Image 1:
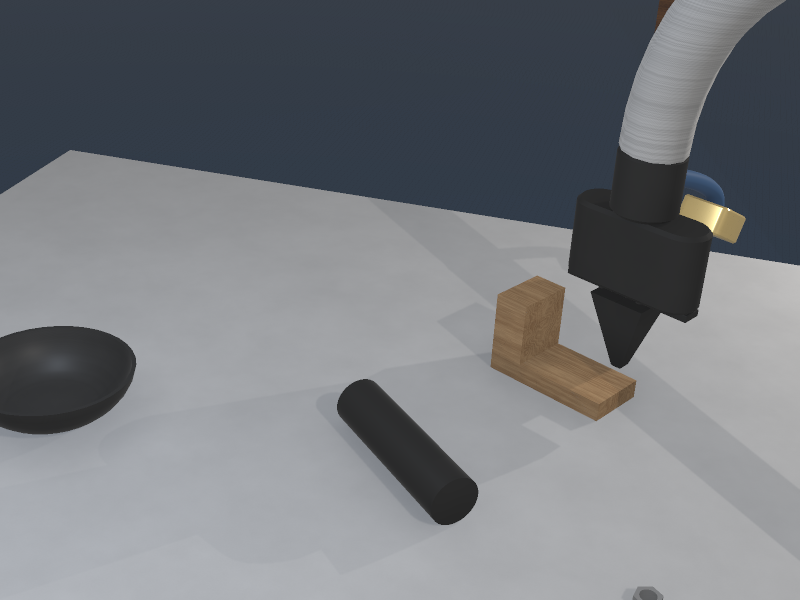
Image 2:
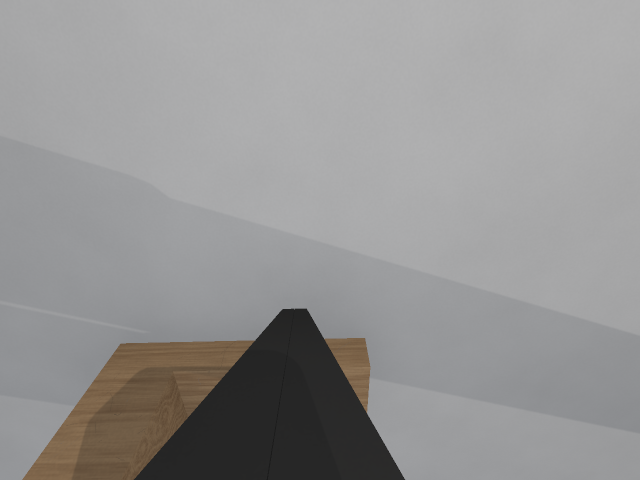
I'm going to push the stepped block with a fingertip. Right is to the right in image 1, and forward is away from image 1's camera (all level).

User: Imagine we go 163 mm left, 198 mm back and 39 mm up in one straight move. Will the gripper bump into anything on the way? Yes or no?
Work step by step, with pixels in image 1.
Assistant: Path of the gripper's tip: [619, 365] to [422, 465]
Height above the table: 8 mm to 48 mm
After 13 mm, a finger hits the stepped block at [607, 367].
Answer: Yes
